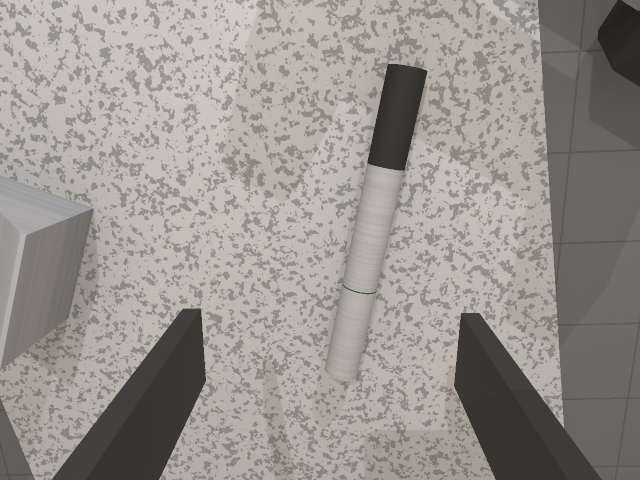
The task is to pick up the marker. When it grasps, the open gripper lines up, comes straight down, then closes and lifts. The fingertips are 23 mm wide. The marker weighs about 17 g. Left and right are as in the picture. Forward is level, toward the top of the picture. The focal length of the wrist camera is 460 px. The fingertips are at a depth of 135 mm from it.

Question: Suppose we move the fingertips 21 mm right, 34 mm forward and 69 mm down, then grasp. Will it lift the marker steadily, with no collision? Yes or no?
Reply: No

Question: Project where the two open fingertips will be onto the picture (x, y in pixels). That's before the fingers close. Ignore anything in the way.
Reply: (293, 192) and (471, 194)
